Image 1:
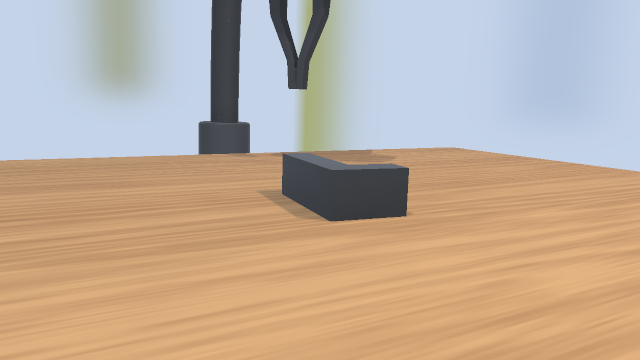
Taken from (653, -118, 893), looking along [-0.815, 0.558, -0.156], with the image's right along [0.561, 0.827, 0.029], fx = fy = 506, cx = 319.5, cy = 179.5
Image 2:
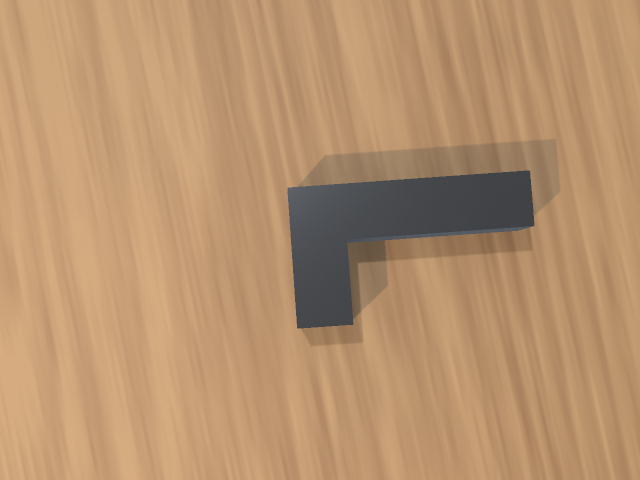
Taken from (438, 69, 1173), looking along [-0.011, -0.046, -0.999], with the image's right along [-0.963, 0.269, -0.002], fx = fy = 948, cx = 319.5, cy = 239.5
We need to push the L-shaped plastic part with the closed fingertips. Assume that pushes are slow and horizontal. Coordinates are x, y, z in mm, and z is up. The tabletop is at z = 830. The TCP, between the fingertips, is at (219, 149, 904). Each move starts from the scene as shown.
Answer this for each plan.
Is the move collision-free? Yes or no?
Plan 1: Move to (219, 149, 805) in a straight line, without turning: No
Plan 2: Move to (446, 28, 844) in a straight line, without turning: No
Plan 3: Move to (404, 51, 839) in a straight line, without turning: No
